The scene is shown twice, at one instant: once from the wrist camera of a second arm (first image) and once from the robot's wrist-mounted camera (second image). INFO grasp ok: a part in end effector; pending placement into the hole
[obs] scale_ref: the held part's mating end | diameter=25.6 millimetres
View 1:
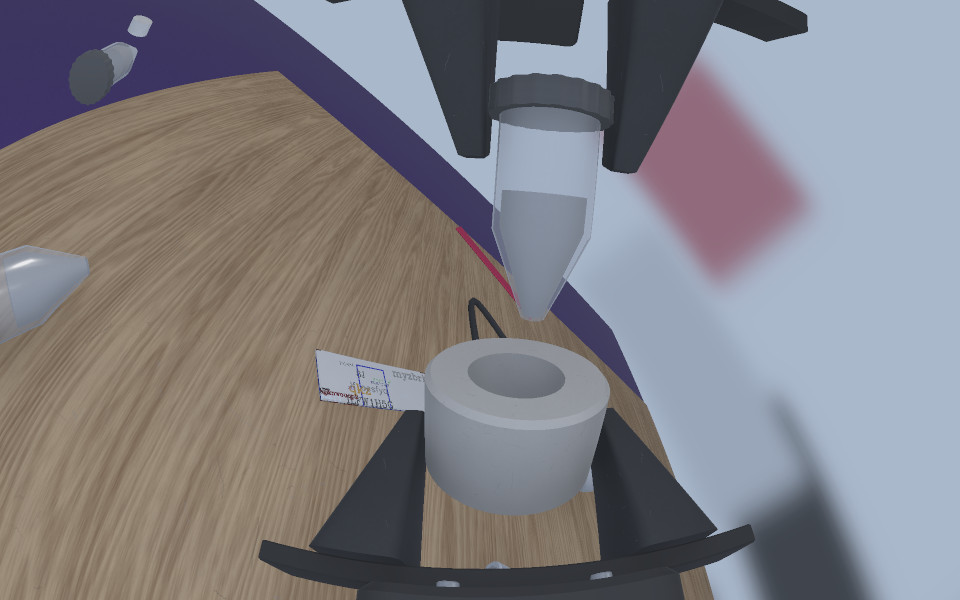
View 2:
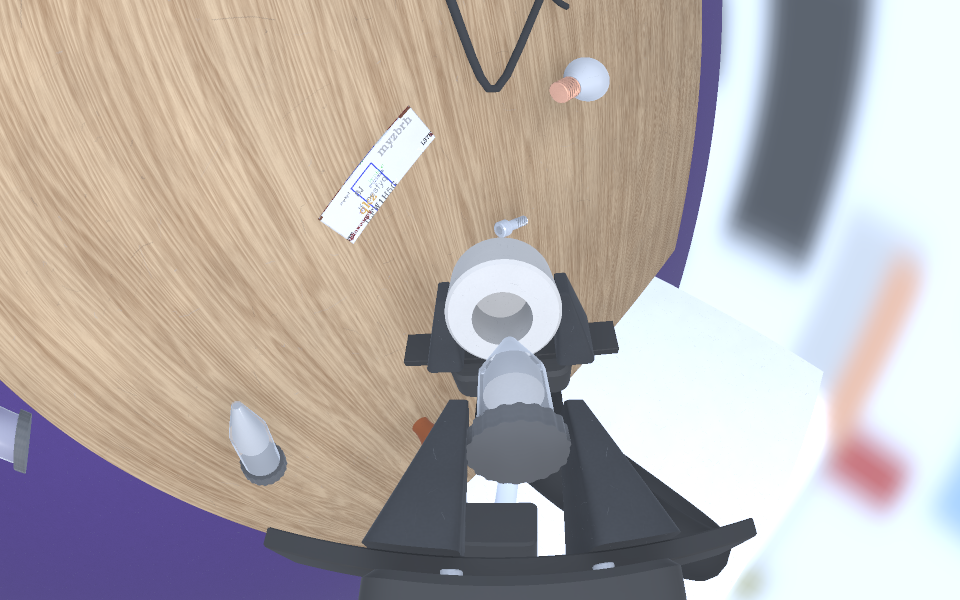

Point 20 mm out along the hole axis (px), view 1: (523, 307)
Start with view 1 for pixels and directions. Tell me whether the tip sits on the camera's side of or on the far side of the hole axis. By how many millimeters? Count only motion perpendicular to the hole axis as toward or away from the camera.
0.8 mm to the camera's side
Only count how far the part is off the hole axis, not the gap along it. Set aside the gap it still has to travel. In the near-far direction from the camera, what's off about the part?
It's too near the camera.
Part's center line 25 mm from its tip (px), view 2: (512, 381)
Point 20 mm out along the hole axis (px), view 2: (503, 344)
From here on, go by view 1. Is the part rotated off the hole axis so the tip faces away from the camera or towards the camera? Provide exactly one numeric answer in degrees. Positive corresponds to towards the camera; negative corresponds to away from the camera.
-1
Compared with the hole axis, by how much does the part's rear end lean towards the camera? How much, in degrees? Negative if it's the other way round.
1
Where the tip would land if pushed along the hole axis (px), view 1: (525, 375)
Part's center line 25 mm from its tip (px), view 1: (541, 224)
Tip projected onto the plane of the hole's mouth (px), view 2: (507, 321)
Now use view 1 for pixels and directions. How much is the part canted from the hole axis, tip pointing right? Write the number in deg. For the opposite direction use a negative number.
0
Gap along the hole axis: 17.7 mm
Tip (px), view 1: (532, 317)
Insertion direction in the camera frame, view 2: [0.02, -0.46, 0.89]
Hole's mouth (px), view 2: (502, 319)
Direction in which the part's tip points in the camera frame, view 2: [0.02, -0.47, 0.88]
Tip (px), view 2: (509, 342)
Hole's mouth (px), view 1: (516, 373)
